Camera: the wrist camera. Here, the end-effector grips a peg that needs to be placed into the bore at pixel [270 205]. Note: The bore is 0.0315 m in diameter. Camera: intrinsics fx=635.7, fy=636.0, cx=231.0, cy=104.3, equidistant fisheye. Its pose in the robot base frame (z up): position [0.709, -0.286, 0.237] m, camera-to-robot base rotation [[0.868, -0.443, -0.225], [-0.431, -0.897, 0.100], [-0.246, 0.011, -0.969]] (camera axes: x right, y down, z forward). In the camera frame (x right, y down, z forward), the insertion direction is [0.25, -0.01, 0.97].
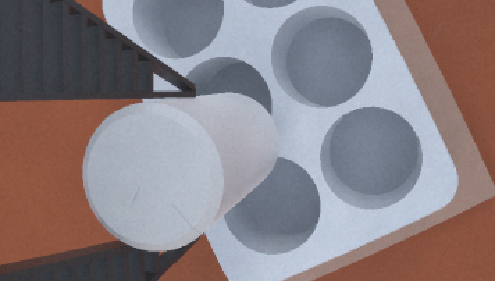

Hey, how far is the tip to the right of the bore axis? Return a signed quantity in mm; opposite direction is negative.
-12.0

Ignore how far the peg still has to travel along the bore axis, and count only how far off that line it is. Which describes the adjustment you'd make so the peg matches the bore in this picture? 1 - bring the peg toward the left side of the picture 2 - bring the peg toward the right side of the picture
2

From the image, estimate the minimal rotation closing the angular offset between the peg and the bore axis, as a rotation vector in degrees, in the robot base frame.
[-2, 0, 0]

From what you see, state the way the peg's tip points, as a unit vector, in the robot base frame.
[0.00, 0.04, -1.00]

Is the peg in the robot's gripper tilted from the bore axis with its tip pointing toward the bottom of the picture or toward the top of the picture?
Up

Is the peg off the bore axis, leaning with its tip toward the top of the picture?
Yes

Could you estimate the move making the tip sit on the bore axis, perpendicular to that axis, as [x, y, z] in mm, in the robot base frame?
[1.8, -23.2, 0.0]

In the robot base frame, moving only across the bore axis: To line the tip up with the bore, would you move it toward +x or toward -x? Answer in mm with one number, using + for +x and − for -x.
1.8

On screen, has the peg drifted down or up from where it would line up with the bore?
Up

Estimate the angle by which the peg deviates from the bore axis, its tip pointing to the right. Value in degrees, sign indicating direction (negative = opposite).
-1

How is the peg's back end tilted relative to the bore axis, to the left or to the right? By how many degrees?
Right, 1°
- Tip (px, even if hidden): [230, 142]
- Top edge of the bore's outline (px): [271, 156]
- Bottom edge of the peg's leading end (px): [231, 185]
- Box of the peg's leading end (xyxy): [189, 99, 273, 185]
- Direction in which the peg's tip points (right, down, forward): [0.23, -0.05, 0.97]

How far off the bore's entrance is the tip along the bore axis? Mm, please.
Can't tell exactly when looking along the axis: about 0 to 9 mm. A look from the side would settle it.
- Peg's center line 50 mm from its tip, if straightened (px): [177, 156]
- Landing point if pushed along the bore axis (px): [233, 141]
